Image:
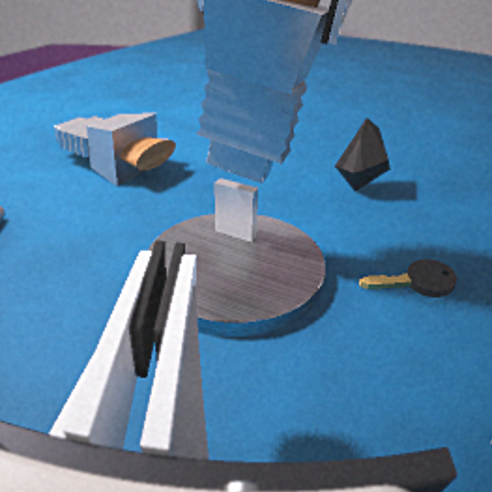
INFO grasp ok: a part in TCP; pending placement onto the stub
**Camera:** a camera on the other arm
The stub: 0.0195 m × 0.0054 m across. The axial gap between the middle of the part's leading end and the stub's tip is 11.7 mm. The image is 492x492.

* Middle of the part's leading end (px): [238, 168]
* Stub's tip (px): [236, 185]
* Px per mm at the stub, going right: 2.2
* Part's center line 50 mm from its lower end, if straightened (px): [241, 49]
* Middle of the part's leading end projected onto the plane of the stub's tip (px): [237, 192]

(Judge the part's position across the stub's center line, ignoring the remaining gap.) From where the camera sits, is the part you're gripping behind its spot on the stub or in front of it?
In front

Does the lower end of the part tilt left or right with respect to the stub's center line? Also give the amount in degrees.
Left, 10 degrees

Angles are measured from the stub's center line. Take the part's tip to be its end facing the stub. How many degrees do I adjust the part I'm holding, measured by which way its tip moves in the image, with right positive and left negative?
10°

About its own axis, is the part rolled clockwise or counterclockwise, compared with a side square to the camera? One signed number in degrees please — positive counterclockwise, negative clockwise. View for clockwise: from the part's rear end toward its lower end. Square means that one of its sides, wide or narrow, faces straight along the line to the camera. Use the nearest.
-15

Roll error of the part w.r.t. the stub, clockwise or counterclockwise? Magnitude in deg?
Counterclockwise, 8 degrees

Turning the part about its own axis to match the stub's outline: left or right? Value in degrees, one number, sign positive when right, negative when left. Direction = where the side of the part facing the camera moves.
-8

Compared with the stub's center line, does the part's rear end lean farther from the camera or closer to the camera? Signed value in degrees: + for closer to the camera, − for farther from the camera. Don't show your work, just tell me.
5

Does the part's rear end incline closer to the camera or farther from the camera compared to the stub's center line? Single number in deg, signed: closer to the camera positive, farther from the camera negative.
5

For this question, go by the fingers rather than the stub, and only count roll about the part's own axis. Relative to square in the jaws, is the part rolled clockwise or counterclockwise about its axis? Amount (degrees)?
Clockwise, 4 degrees
